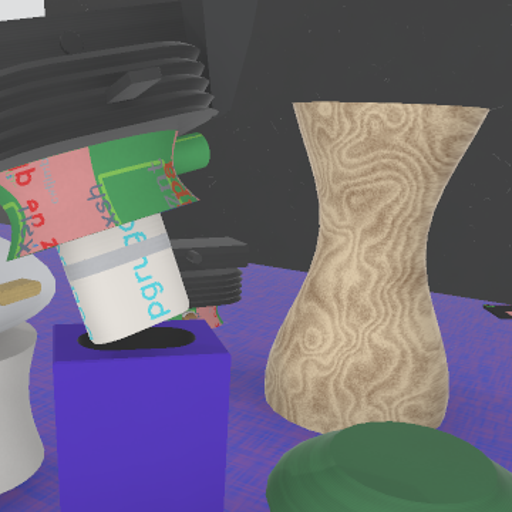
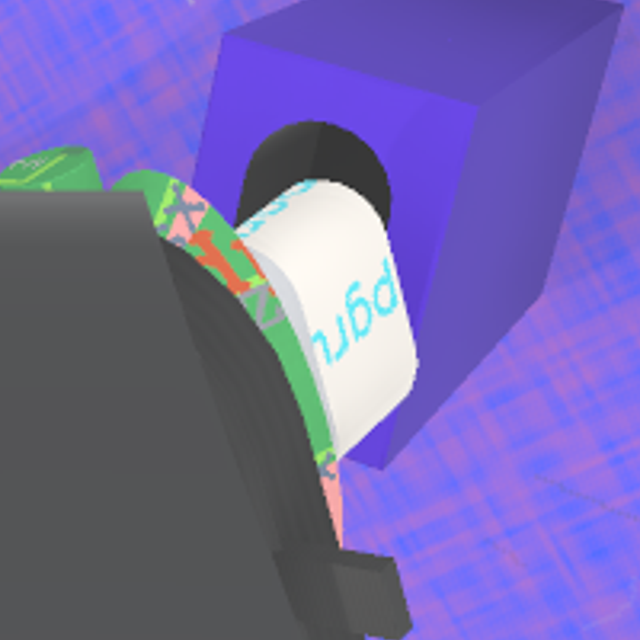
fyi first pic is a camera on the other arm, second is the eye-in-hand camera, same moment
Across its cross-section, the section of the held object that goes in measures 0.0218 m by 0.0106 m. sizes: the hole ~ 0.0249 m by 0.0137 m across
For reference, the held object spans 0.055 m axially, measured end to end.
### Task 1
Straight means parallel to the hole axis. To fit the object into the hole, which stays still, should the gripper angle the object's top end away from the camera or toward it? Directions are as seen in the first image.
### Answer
Angle the top end 9 degrees toward the camera.
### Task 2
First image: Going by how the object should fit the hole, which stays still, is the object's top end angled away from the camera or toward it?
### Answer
The top end is angled 9 degrees away from the camera.
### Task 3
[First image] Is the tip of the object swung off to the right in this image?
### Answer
Yes.
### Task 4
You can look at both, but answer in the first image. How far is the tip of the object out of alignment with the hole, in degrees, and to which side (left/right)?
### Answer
19 degrees, right
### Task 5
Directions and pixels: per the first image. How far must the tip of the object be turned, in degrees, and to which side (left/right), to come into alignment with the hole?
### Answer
19 degrees, left
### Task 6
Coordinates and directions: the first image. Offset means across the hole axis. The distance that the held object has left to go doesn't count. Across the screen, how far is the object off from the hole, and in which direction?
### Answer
1 mm to the right
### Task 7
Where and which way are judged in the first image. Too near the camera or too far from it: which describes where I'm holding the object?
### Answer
Too near the camera.
